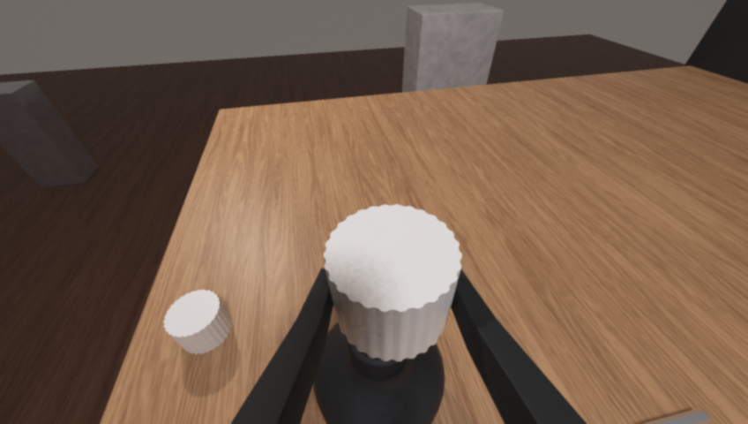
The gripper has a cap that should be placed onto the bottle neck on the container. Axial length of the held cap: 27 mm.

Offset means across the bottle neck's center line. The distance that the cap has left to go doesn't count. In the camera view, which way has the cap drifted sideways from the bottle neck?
To the right
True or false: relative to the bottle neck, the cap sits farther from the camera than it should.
False
